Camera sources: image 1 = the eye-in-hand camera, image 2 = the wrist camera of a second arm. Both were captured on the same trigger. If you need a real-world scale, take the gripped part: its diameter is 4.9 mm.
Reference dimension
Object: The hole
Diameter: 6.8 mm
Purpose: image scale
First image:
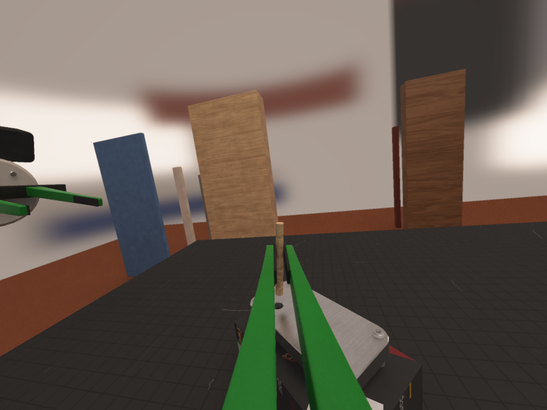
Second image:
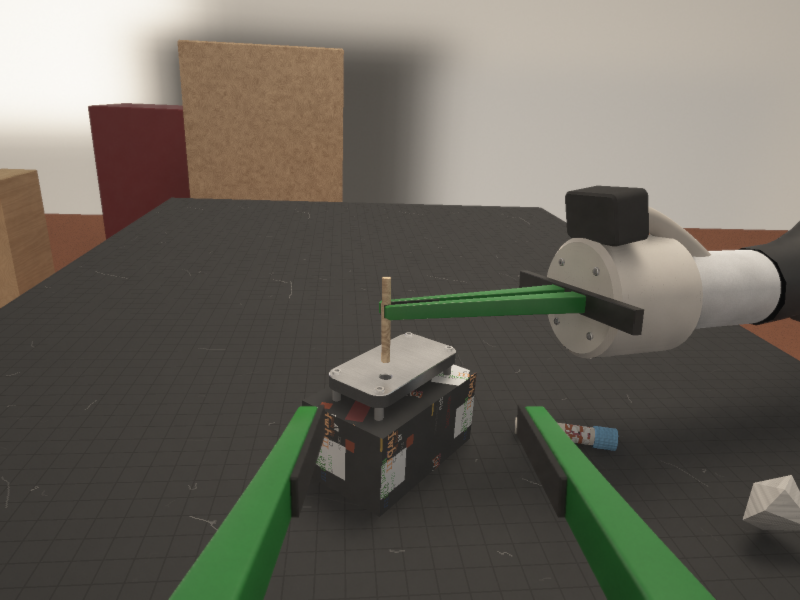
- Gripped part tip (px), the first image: (279, 293)
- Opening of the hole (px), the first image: (277, 305)
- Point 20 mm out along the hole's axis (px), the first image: (274, 277)
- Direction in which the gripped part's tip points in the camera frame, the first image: [0.00, 0.99, 0.17]
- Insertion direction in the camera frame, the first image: [0.13, 0.98, 0.16]
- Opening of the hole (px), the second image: (385, 376)
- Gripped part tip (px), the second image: (385, 361)
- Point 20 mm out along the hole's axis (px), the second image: (386, 343)
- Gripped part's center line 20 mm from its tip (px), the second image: (386, 326)
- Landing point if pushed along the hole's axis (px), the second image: (385, 374)
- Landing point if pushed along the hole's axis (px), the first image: (280, 305)
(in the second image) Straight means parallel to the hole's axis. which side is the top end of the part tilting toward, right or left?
left
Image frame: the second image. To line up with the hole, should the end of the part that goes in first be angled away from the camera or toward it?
away
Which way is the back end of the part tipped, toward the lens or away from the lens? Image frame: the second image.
Away from the lens
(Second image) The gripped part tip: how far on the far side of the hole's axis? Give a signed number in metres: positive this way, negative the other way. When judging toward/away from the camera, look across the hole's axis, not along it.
0.002
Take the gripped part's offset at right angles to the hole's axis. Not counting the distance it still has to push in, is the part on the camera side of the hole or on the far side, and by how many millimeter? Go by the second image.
On the far side, 2 mm.
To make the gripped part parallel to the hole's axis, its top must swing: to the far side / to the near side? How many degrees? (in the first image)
Far side, 1 deg
